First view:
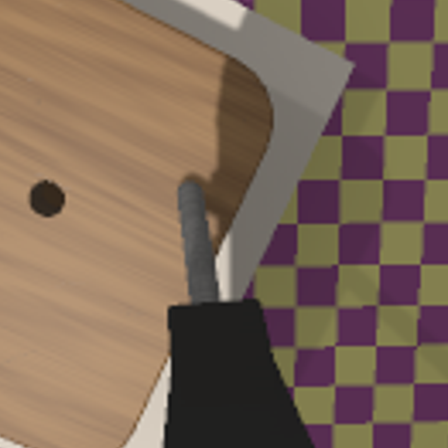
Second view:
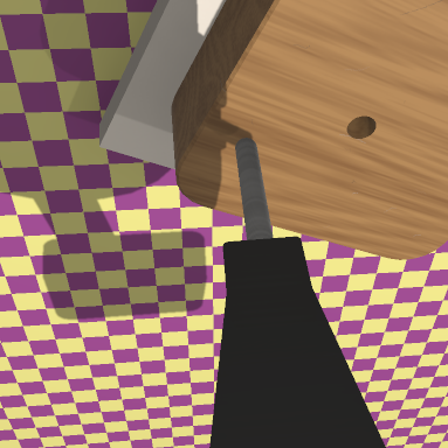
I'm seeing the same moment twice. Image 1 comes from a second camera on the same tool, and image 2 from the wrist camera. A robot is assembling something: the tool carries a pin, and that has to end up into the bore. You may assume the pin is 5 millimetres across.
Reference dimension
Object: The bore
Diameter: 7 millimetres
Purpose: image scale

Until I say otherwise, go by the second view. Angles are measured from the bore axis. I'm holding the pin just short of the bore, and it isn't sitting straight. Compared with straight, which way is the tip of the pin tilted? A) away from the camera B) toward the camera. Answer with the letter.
A

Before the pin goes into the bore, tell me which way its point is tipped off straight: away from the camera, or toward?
Away

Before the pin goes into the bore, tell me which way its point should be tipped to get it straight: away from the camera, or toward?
Toward

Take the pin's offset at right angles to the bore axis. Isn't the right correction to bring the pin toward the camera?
No

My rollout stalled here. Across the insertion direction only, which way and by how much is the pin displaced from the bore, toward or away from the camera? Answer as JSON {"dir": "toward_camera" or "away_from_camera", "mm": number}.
{"dir": "toward_camera", "mm": 5.0}

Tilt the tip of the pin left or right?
Right

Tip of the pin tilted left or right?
Left

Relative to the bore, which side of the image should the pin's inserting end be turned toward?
Right

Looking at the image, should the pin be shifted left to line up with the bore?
No

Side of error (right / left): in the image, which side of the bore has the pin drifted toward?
Left

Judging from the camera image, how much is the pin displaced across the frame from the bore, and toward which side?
27.3 mm toward the left
